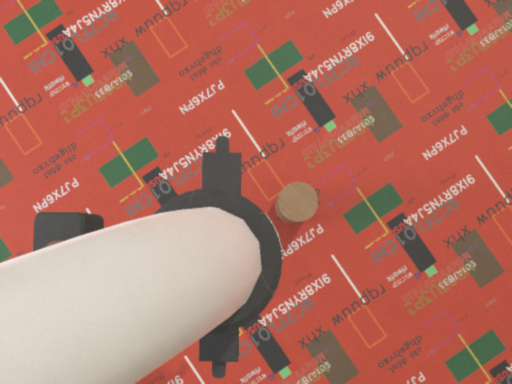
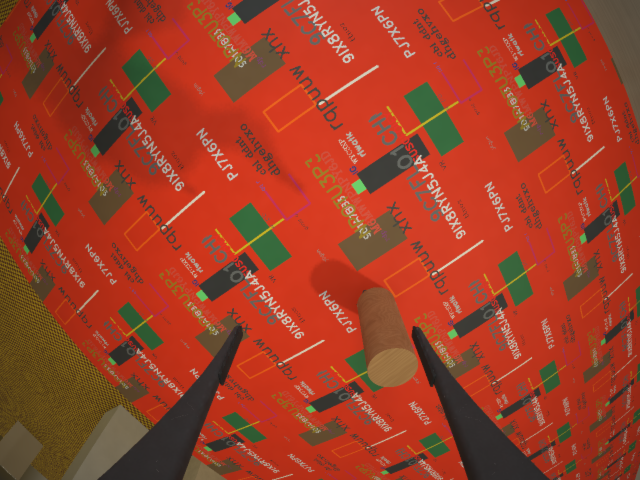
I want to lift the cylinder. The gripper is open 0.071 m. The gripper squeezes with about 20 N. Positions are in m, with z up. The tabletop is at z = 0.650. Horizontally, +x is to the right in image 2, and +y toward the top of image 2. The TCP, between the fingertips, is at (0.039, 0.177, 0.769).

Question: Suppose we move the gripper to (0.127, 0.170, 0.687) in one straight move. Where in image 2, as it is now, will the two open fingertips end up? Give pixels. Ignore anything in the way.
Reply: (407, 272) and (501, 270)

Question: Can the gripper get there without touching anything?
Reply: Yes

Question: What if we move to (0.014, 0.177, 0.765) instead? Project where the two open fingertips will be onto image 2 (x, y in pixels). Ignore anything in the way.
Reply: (192, 322) and (353, 327)

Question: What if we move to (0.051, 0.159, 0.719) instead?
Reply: (285, 310) and (409, 309)

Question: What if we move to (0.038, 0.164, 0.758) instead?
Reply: (249, 341) and (402, 342)

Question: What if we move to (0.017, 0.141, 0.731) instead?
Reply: (228, 345) and (351, 349)
